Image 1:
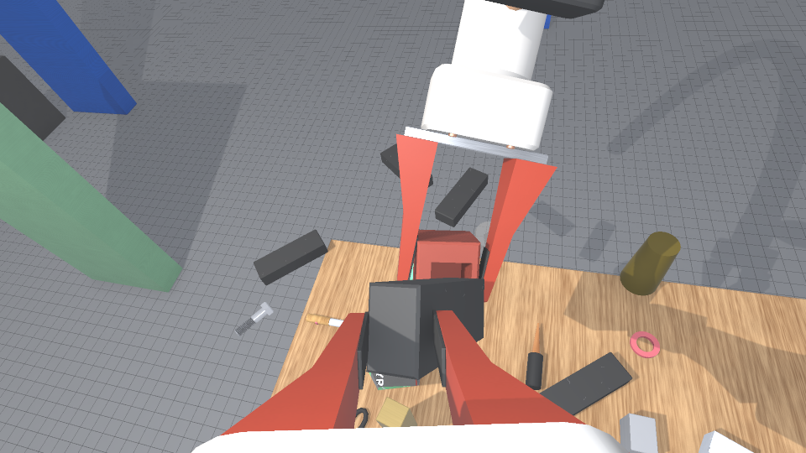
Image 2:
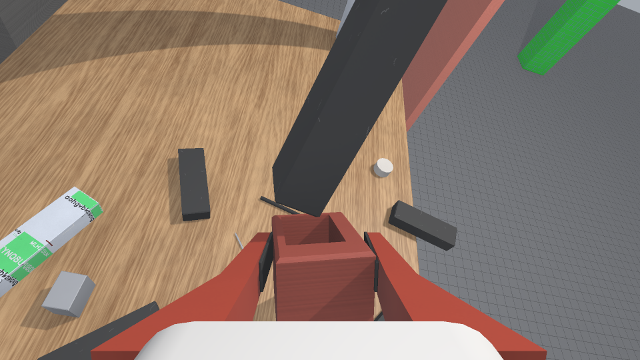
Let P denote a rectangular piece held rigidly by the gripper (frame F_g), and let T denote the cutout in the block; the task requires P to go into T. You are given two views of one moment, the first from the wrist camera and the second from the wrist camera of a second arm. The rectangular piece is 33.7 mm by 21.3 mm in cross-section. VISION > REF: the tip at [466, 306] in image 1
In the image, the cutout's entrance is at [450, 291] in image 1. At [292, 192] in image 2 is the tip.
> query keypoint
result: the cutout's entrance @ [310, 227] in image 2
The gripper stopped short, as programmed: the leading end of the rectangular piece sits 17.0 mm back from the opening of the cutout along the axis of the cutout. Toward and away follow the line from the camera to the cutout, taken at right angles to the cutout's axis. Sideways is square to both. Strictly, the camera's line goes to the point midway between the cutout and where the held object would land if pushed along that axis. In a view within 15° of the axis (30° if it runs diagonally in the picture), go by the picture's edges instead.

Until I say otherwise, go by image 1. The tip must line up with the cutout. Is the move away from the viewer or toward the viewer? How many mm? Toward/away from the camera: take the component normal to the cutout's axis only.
6.2 mm toward

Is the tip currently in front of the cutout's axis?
No

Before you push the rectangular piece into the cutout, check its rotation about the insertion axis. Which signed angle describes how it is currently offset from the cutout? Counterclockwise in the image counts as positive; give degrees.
+3°

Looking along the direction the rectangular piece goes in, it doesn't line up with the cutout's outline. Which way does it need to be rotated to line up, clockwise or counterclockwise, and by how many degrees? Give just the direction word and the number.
clockwise 3

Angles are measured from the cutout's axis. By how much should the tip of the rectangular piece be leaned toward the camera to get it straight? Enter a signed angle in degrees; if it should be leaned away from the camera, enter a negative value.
24°

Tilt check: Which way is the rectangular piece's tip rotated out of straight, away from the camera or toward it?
The tip is rotated 24° away from the camera.

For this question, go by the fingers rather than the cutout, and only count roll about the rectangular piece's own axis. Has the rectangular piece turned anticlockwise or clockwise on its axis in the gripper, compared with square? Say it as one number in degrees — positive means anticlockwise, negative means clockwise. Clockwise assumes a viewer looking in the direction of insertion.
-4

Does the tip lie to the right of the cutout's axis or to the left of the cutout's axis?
Right

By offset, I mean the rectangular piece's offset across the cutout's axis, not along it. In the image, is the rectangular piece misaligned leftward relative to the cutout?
No

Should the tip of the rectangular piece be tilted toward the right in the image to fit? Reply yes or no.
no

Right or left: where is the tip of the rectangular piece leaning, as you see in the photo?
right
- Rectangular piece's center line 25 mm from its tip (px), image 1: [454, 310]
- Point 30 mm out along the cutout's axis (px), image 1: [457, 309]
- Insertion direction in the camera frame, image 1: [-0.01, -0.17, 0.99]
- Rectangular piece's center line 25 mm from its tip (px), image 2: [317, 147]
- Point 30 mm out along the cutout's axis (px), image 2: [309, 166]
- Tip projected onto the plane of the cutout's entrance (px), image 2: [293, 226]
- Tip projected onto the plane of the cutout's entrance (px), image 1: [462, 297]

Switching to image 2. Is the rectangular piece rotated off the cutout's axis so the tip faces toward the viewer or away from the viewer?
Away

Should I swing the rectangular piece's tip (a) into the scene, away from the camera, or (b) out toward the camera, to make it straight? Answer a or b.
b
